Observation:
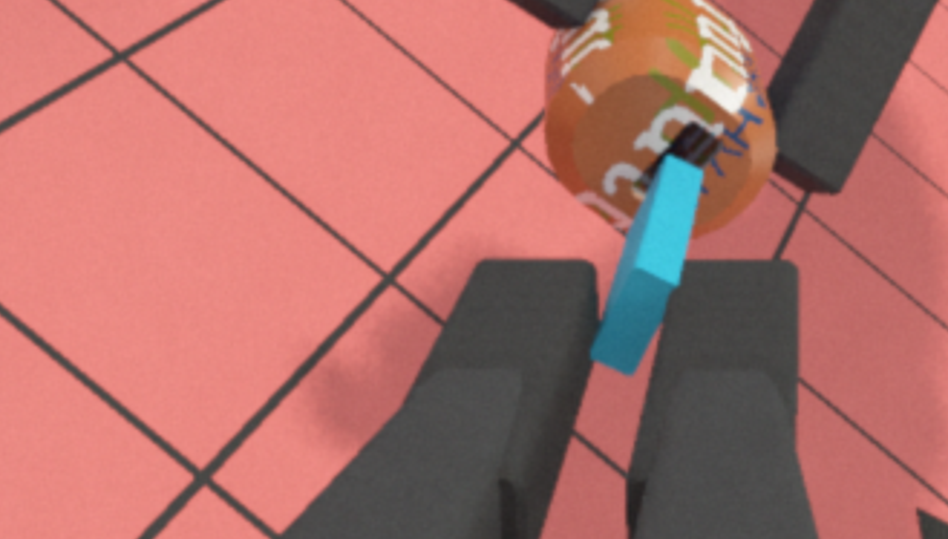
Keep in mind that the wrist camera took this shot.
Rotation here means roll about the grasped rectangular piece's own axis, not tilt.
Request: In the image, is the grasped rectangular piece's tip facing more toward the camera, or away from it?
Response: away
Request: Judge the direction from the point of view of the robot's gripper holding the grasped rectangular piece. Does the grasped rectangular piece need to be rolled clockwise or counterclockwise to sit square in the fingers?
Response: counterclockwise
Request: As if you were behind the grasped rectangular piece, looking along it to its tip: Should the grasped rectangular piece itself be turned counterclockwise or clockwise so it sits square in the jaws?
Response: counterclockwise
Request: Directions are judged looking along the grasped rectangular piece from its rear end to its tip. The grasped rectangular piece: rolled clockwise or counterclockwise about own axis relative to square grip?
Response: clockwise
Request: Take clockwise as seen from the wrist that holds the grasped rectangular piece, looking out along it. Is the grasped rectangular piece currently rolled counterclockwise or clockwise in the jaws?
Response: clockwise
